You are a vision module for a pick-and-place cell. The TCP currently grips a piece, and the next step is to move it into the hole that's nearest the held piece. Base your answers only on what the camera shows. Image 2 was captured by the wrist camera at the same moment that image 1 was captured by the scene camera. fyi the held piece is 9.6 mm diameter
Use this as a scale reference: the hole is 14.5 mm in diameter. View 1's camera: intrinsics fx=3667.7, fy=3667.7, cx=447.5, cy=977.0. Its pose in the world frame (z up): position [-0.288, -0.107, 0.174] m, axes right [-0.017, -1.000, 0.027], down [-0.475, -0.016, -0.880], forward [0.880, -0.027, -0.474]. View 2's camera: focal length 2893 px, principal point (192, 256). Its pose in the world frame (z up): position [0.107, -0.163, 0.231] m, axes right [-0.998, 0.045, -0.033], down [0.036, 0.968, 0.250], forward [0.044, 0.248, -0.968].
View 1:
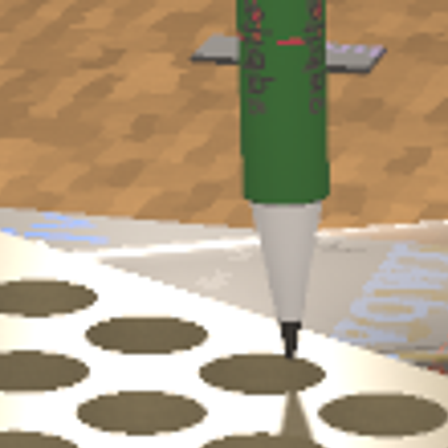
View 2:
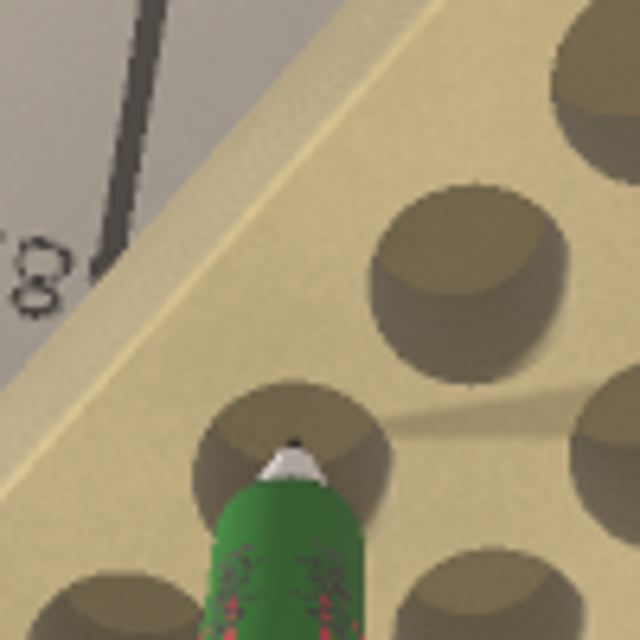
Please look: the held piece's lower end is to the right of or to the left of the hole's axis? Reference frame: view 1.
right
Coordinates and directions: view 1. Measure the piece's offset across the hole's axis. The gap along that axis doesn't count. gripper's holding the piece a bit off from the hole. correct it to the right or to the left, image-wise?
to the left
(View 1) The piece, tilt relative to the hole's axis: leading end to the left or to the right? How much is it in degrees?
1.9° right
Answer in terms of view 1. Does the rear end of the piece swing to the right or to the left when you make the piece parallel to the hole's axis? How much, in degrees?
1.9° right
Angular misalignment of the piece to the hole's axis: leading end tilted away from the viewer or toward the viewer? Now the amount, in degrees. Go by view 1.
1.3° toward
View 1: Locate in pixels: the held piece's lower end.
(290, 359)
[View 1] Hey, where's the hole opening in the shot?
(261, 373)
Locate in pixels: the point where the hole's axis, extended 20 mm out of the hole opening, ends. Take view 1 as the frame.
(262, 200)
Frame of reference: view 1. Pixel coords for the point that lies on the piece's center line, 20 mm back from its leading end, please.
(285, 183)
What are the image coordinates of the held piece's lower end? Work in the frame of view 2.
(294, 443)
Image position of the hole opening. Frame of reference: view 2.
(294, 479)
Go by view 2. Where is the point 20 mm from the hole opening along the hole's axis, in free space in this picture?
(294, 580)
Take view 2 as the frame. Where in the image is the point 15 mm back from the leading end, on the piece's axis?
(290, 523)
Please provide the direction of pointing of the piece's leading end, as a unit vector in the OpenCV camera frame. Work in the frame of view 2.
[0.05, -0.28, 0.96]
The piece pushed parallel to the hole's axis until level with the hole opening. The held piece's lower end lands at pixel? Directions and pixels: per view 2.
(294, 435)
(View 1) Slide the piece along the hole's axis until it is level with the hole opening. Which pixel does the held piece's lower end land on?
(290, 374)
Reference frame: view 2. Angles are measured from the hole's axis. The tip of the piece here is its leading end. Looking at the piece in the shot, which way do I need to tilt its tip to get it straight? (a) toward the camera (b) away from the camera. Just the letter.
b
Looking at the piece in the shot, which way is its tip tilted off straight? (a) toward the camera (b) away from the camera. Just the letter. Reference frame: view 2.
a
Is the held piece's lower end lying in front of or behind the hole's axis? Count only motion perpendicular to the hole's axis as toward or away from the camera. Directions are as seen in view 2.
in front
